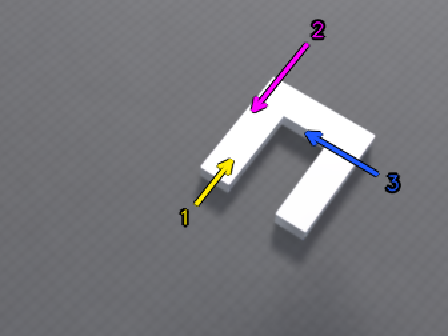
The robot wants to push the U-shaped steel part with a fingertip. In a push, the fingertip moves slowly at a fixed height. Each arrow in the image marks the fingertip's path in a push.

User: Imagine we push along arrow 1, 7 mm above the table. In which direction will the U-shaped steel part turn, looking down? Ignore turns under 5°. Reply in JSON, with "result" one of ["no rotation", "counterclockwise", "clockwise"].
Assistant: {"result": "clockwise"}
